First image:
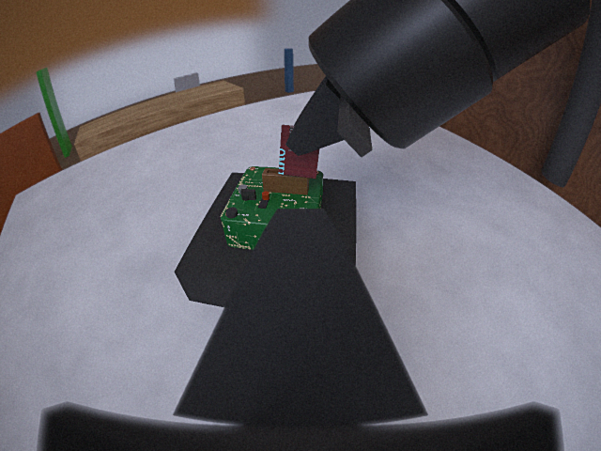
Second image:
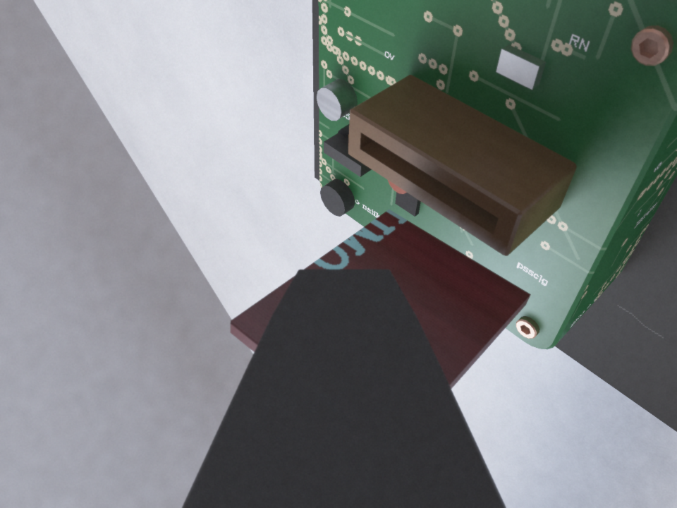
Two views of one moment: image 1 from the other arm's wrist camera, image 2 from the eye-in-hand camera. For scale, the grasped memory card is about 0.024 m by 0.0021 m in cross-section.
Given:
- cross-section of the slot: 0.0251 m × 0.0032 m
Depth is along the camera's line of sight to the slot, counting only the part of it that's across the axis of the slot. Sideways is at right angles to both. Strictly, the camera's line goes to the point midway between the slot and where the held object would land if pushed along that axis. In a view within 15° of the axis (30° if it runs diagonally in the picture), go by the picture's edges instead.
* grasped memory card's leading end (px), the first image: (297, 175)
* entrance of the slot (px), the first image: (285, 172)
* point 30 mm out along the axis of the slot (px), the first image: (284, 130)
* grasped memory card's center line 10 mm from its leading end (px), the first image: (298, 161)
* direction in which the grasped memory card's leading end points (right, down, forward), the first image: [-0.09, 0.82, 0.56]
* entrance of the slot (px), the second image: (423, 180)
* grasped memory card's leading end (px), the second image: (454, 254)
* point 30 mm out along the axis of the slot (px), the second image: (263, 297)
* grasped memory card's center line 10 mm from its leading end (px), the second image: (415, 288)
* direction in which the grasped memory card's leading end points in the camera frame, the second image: [0.64, -0.46, 0.62]
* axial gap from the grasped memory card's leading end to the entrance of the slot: 2.4 mm
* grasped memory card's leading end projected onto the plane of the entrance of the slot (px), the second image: (465, 245)
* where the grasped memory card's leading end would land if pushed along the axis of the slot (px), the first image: (297, 178)
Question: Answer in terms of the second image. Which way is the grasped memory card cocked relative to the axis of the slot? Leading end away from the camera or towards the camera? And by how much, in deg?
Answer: away, 9.4°
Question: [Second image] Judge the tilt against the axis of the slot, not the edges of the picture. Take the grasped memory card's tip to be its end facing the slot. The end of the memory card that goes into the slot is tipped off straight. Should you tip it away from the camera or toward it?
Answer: toward
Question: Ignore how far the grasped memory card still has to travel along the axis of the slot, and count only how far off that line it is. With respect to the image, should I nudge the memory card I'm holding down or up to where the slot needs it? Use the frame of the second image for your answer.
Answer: up
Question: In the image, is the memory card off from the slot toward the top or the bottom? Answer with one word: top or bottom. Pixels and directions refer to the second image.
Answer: bottom
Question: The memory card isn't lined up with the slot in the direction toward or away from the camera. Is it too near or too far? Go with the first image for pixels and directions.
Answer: Too near
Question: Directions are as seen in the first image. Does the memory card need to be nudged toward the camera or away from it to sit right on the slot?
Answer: Away from it
